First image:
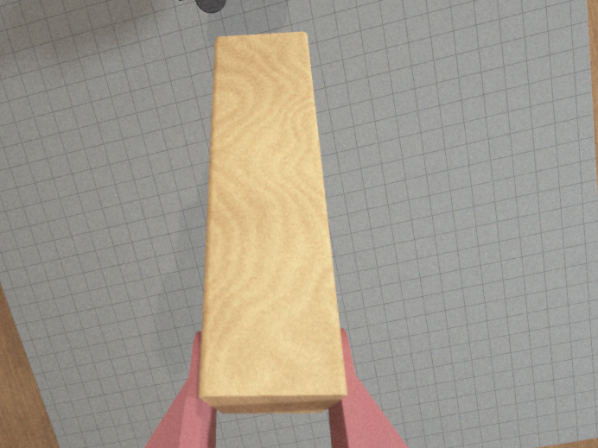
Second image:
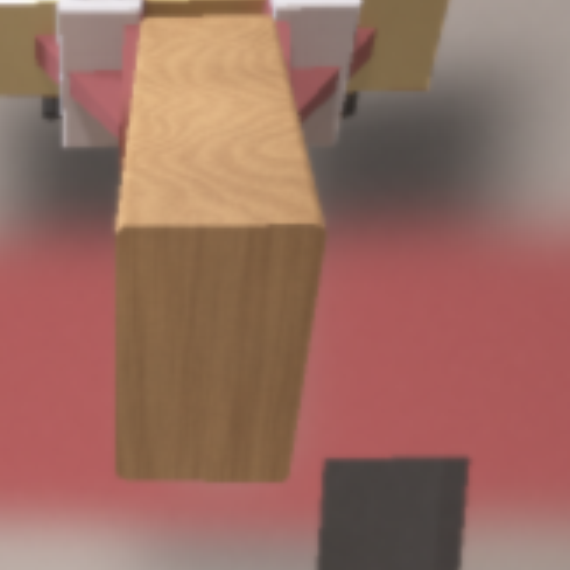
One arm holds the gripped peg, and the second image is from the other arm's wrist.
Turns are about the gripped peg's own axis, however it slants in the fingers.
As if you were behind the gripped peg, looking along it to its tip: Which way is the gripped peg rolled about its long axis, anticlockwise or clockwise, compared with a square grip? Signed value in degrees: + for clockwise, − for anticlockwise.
0
